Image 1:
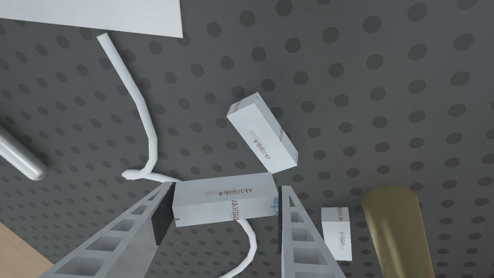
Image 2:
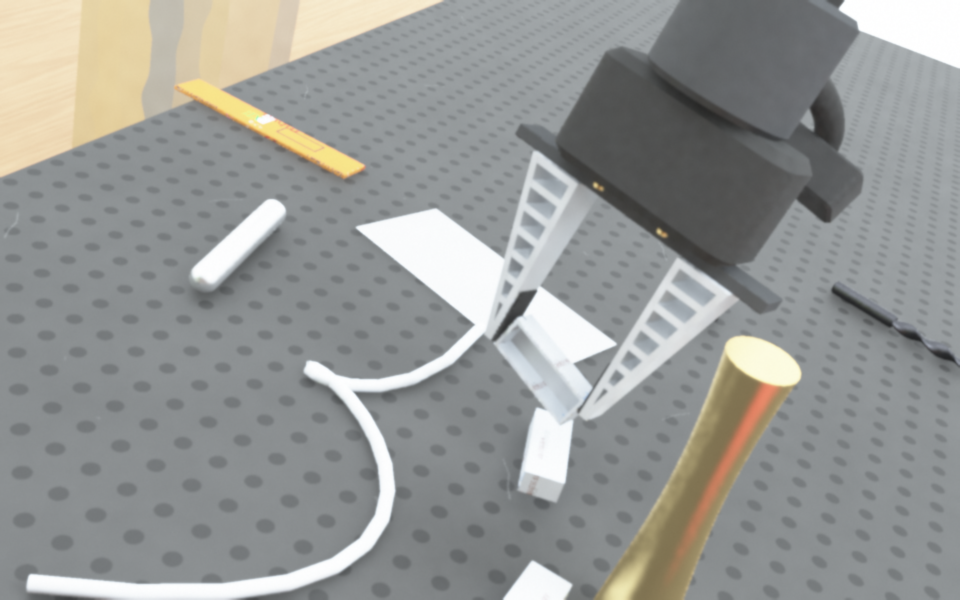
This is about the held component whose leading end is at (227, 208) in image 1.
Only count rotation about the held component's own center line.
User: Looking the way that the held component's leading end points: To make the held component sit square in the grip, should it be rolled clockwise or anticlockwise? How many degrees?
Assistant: 13° clockwise
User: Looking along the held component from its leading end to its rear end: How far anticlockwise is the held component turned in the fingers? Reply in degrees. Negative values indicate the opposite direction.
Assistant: -13
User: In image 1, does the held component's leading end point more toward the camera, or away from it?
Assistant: Away
